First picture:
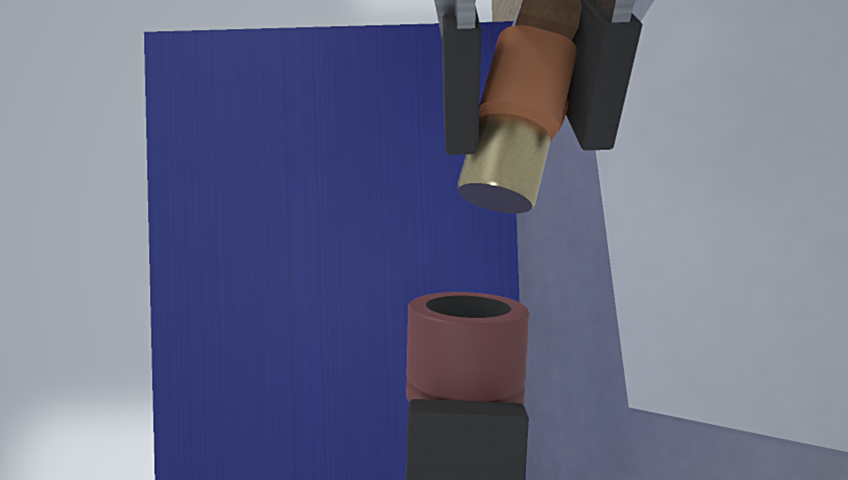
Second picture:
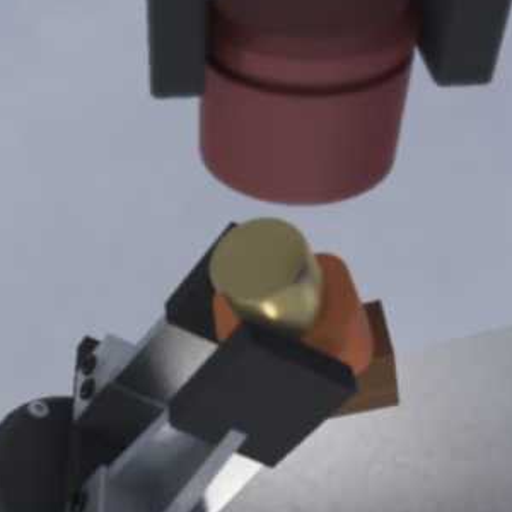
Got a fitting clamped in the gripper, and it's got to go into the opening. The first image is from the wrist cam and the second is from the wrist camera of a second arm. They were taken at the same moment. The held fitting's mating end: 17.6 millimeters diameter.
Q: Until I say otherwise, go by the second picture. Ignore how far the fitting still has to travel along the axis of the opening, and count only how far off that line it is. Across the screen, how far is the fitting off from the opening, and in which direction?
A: 4.5 mm to the left
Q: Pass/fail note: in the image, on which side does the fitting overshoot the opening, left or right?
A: Left
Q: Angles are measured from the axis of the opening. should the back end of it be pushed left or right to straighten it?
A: left
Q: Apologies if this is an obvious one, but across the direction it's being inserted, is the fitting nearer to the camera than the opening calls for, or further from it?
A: further
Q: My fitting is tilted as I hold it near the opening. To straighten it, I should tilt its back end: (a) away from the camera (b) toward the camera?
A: b
